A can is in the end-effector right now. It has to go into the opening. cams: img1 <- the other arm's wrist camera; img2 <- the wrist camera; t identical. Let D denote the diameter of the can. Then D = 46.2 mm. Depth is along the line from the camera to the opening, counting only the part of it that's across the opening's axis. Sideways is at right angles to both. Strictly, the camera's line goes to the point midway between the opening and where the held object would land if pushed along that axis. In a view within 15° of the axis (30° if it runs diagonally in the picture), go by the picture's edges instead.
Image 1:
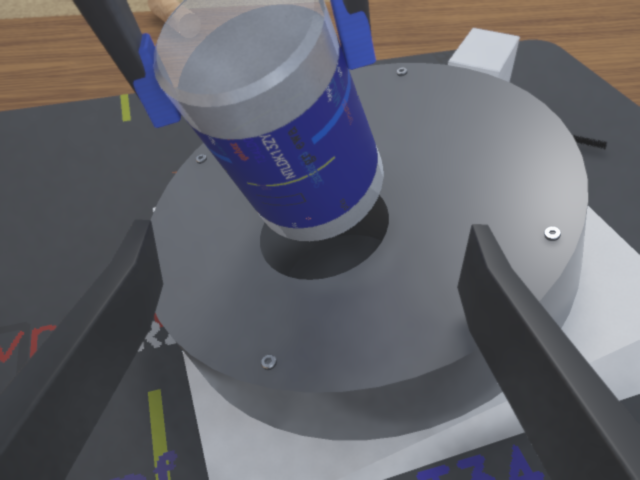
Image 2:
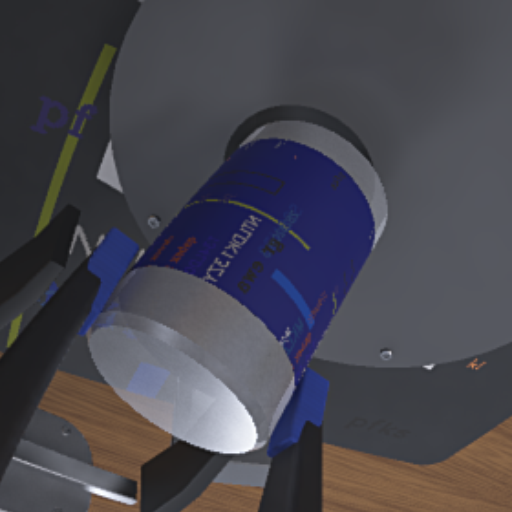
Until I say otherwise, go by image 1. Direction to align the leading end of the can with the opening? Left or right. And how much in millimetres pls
left, 3.9 mm
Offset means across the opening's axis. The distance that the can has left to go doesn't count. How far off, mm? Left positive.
-3.9 mm
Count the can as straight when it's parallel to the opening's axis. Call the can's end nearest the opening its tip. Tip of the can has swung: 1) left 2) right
2
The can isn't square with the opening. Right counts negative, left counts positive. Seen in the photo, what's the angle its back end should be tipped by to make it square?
-6°
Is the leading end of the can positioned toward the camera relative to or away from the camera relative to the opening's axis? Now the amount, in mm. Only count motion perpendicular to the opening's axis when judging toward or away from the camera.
away, 7.9 mm
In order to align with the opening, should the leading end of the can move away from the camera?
no
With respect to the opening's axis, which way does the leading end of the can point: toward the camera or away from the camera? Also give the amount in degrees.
away, 13°
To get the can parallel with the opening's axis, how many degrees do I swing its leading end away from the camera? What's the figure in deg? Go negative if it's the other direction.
-13
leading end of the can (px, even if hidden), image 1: (319, 184)
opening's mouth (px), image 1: (323, 226)
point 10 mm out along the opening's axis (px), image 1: (315, 207)
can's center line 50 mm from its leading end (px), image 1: (267, 89)
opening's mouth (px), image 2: (297, 177)
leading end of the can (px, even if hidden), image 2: (312, 188)
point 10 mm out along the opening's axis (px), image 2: (288, 194)
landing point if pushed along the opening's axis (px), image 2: (322, 167)
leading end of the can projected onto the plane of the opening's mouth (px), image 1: (328, 208)
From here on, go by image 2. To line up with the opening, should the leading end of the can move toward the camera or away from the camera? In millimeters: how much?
away, 6.8 mm
